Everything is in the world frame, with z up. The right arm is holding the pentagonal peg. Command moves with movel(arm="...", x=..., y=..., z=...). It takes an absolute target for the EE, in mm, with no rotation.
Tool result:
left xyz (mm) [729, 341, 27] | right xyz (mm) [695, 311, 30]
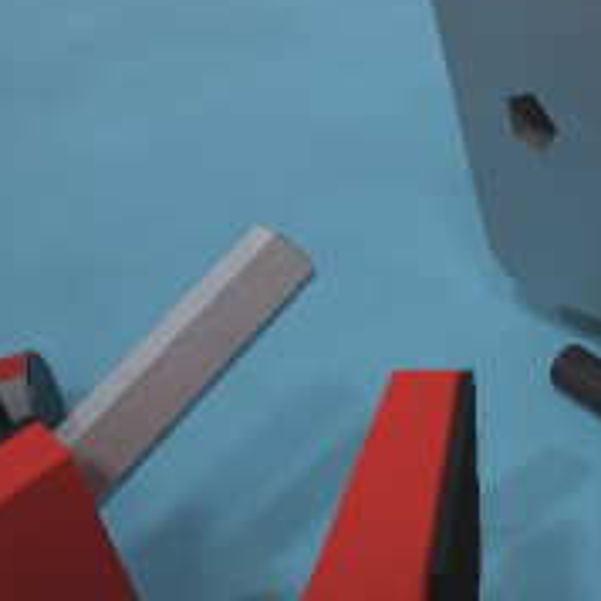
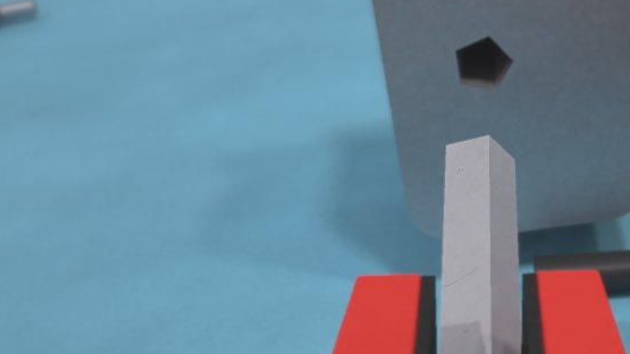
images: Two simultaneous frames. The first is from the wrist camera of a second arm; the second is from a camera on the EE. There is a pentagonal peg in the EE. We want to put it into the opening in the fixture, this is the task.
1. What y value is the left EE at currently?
341
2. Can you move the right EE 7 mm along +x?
movel(arm="right", x=702, y=311, z=30)
